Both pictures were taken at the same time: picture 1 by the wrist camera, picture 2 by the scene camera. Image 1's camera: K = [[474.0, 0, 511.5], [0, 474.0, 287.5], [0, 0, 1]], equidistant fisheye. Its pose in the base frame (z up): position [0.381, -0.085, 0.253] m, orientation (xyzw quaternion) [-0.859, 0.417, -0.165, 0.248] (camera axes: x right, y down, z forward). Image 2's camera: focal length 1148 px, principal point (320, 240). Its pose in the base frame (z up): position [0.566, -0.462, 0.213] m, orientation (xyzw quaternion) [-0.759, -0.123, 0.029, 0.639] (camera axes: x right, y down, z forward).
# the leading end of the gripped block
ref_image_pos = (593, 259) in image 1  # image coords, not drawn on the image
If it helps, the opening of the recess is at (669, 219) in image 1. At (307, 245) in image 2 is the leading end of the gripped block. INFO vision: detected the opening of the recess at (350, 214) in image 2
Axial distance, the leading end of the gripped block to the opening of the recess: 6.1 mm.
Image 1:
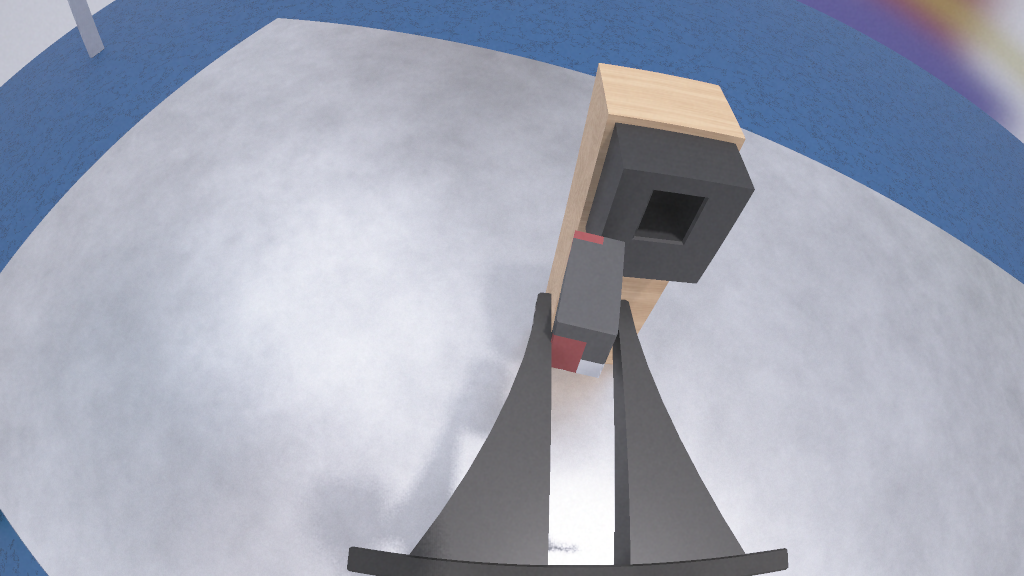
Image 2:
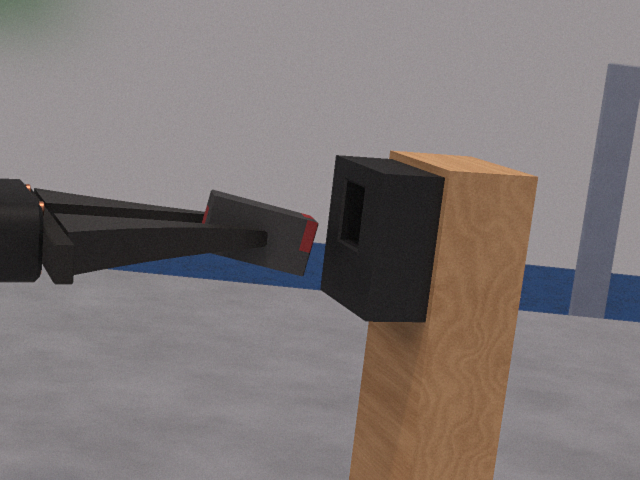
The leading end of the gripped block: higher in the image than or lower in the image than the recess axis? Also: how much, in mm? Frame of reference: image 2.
lower, 12 mm
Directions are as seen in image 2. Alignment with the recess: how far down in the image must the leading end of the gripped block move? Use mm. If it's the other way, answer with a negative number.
-12
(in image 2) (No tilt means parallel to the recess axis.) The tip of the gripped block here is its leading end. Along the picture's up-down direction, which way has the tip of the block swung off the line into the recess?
Downward
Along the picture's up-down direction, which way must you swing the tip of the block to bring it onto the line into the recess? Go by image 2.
Upward
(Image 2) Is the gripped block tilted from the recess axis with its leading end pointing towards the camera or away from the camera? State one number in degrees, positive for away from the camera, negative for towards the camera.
-9
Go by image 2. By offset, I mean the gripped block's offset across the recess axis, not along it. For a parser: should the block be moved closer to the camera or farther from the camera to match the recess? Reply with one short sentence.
It should be moved closer to the camera.
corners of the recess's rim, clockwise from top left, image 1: (654, 191), (705, 199), (682, 243), (635, 238)
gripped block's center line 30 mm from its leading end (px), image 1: (582, 327)
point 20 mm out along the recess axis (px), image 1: (679, 269)
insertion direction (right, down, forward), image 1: [0.05, -0.82, 0.57]
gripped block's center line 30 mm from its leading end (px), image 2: (229, 225)
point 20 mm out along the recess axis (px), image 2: (297, 211)
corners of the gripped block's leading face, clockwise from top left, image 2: (311, 217), (318, 224), (303, 275), (297, 266)
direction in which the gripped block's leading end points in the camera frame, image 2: [0.94, 0.25, 0.22]
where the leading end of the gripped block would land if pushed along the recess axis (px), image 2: (323, 246)
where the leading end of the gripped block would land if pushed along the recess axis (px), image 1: (592, 244)
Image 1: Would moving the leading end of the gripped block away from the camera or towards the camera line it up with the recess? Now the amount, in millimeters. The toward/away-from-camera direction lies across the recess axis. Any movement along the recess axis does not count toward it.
towards, 7 mm
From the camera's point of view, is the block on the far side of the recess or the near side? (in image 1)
The far side
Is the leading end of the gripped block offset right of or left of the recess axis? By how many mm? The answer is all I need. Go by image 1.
left, 26 mm
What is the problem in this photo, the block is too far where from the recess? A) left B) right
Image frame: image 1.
A
